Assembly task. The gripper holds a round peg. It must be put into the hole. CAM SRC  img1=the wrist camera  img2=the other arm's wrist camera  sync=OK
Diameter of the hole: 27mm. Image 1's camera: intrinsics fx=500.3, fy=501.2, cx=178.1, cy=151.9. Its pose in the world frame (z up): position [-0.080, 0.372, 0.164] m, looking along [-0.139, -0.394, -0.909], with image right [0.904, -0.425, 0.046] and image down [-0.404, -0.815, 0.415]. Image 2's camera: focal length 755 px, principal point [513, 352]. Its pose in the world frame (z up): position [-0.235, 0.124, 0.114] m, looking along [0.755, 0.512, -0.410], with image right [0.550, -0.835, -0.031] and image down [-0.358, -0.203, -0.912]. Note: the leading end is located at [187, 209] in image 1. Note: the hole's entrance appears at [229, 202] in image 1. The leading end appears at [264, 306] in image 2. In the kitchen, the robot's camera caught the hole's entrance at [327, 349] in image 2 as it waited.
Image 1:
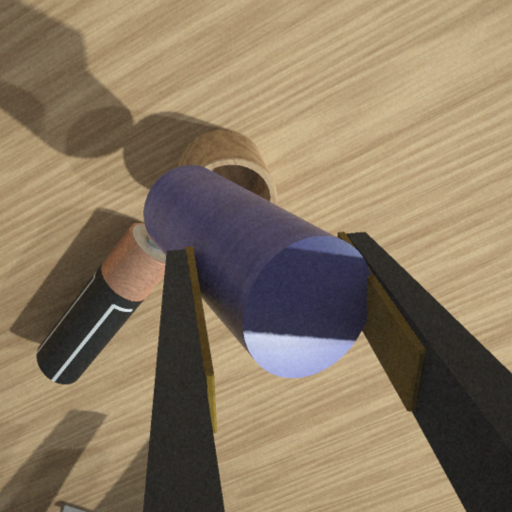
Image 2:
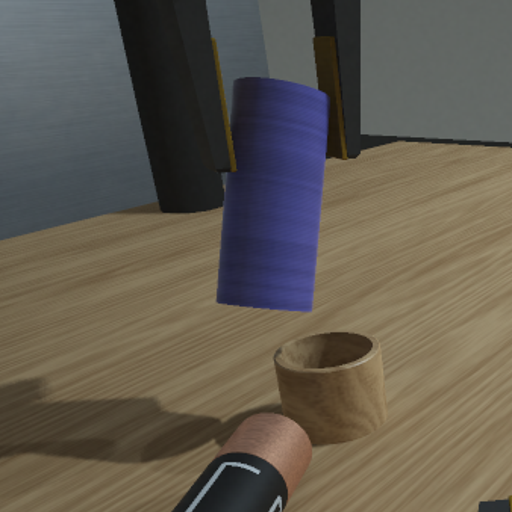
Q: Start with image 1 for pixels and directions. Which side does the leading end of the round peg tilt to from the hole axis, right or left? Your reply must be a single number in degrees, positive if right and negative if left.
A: -19
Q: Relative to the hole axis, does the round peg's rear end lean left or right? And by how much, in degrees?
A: Right, 19 degrees
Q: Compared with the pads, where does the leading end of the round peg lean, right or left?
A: Left
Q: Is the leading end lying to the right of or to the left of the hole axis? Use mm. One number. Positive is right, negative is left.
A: -13
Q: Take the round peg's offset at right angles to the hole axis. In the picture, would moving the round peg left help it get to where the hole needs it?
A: No
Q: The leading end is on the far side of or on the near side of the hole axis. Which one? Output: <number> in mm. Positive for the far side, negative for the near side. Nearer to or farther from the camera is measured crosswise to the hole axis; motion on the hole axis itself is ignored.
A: -9
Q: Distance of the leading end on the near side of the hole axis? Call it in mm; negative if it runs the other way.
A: 9
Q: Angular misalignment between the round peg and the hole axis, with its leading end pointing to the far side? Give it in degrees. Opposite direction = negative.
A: 10
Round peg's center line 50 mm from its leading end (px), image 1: [276, 280]
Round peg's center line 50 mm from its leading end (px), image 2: [279, 133]
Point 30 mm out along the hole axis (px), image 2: [313, 253]
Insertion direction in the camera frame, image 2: [0.03, 0.91, 0.41]
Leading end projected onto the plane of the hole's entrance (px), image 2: [273, 353]
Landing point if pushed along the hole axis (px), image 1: [184, 185]
